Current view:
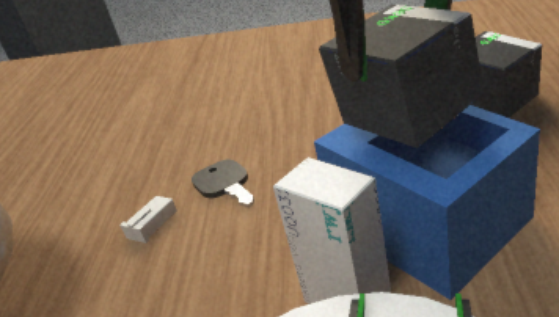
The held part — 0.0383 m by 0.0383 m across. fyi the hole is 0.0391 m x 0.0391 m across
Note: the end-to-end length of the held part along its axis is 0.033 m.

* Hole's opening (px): [438, 136]
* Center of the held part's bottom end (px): [413, 110]
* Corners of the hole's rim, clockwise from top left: [366, 142], [431, 101], [509, 129], [446, 179]
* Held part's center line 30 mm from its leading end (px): [395, 36]
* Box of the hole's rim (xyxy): [366, 101, 509, 179]
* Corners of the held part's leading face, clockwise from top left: [347, 124], [410, 79], [481, 95], [417, 148]
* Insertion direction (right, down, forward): [0.07, 0.83, 0.56]
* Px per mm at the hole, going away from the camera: 1.4
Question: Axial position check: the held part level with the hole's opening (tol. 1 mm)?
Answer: No
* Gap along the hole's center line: 11.1 mm
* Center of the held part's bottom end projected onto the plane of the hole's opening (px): [415, 135]
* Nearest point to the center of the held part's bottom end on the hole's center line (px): [436, 111]
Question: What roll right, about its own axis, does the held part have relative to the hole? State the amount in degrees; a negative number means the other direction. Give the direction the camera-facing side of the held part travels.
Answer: -1
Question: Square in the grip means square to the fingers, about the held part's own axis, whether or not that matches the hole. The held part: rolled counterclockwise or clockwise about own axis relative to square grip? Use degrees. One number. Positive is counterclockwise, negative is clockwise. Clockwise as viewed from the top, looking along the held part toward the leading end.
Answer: 0
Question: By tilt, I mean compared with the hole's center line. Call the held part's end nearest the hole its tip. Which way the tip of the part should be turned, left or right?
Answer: It should be turned to the left.
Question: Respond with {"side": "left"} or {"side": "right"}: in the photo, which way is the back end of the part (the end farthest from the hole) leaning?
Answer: {"side": "left"}
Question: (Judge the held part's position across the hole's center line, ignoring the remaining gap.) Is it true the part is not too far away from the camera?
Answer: No
